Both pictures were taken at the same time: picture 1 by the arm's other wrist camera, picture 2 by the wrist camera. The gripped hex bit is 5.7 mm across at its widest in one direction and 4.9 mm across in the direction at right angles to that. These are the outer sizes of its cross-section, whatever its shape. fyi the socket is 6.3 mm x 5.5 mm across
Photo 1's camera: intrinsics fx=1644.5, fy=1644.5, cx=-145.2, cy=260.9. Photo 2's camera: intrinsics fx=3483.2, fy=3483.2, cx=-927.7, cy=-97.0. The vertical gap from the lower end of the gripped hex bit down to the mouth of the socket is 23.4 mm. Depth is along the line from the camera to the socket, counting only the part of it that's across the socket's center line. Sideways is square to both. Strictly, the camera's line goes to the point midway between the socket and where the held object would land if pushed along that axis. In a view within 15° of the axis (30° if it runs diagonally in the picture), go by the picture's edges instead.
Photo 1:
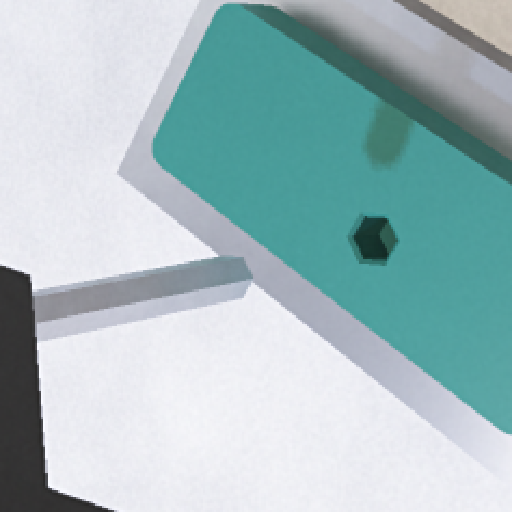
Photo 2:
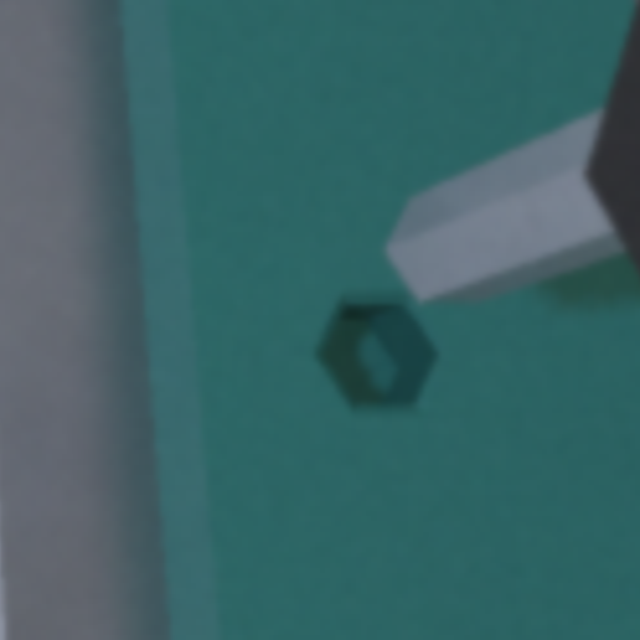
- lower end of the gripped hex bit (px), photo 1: (235, 276)
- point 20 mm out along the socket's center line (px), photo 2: (529, 299)
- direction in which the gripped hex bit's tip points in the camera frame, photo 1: [0.75, -0.11, 0.66]
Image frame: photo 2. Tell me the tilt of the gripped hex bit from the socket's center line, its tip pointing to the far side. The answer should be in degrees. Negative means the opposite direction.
+3
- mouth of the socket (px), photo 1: (372, 238)
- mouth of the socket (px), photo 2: (383, 353)
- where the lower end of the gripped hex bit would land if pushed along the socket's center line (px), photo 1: (342, 264)
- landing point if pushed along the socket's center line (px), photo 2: (283, 319)
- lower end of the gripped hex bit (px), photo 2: (443, 250)
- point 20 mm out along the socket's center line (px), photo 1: (282, 247)
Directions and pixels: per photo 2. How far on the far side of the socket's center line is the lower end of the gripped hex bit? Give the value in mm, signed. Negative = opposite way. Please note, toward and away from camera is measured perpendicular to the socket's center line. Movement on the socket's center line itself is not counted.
-4.2
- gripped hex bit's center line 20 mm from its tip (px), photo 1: (128, 297)
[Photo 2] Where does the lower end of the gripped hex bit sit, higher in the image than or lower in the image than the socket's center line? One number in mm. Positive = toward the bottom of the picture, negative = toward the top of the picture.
-3.6
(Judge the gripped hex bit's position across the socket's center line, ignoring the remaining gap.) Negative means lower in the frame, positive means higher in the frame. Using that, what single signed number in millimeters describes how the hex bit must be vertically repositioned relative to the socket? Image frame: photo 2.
-3.6 mm
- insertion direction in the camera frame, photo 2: [0.01, 0.26, 0.97]
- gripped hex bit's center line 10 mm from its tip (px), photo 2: (516, 220)
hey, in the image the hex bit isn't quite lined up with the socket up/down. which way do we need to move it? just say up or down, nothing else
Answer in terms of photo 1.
up
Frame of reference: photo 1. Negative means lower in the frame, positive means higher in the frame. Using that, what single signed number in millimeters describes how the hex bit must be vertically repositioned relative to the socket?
+2.8 mm
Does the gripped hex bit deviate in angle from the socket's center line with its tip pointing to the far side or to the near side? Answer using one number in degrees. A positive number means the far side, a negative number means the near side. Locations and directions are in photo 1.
0
